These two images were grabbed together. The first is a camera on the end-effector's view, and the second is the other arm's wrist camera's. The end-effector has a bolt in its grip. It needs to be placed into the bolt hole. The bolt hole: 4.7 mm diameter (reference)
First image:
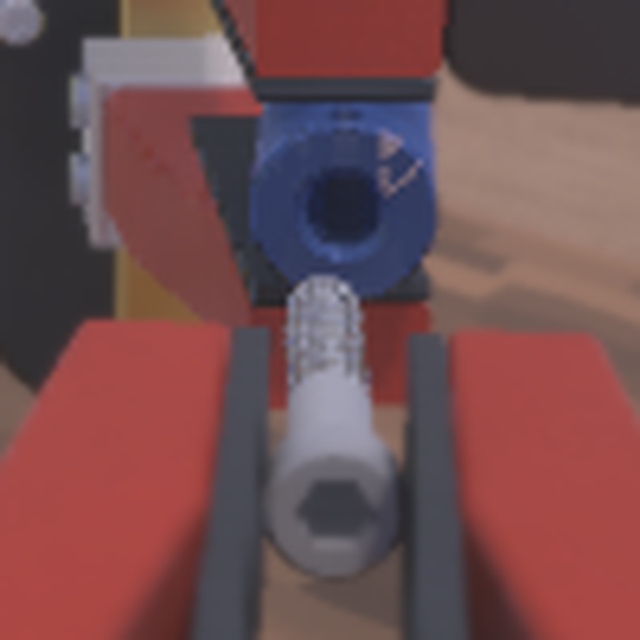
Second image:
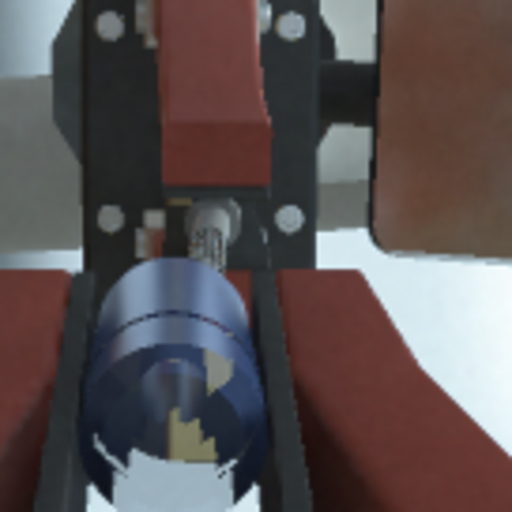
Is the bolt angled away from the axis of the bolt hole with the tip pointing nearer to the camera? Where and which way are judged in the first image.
No

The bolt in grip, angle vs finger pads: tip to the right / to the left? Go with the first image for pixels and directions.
Left

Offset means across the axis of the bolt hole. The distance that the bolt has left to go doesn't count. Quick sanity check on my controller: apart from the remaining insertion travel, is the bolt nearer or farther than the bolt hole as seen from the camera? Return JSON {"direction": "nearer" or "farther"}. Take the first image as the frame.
{"direction": "nearer"}

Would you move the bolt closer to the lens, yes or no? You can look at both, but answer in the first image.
No
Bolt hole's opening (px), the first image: (343,214)
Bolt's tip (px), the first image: (323,311)
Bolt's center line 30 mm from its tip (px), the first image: (333,493)
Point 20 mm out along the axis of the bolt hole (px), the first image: (340,317)
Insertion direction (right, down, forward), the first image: [0.02, -0.30, 0.95]
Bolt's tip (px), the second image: (201,279)
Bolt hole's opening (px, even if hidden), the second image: (173,329)
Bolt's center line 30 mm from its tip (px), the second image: (212,223)
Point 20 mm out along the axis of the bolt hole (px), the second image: (173,283)
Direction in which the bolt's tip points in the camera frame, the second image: [-0.06, 0.18, -0.98]
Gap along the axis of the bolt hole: 27.2 mm
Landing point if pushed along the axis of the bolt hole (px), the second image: (207,341)
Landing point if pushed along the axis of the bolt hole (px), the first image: (329,172)

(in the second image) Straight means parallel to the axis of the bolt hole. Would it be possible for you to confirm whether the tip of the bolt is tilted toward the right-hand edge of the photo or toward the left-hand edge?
It is tilted toward the left-hand edge.

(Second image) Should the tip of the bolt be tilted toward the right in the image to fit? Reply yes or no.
yes
